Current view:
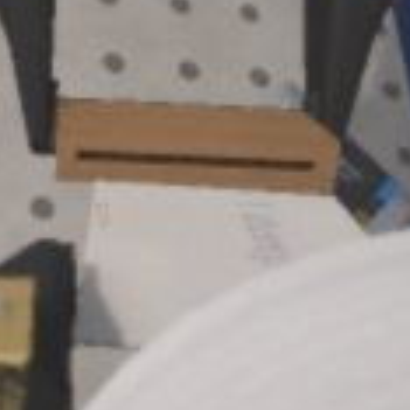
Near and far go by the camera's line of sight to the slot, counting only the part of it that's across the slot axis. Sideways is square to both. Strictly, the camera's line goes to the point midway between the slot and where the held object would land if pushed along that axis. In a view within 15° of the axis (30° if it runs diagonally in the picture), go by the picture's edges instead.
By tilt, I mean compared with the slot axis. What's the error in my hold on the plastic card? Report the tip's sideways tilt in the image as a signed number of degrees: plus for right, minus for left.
2°

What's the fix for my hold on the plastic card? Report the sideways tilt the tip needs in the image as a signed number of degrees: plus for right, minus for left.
-2°

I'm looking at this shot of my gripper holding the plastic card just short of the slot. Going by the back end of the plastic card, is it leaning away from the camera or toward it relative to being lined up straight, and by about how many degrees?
Toward the camera, 4°

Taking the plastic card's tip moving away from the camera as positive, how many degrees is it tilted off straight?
4°

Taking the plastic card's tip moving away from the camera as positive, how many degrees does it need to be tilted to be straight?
-4°

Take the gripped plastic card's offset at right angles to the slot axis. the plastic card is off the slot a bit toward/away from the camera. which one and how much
away, 6 mm

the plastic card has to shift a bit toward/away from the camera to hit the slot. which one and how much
toward, 6 mm

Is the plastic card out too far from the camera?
Yes
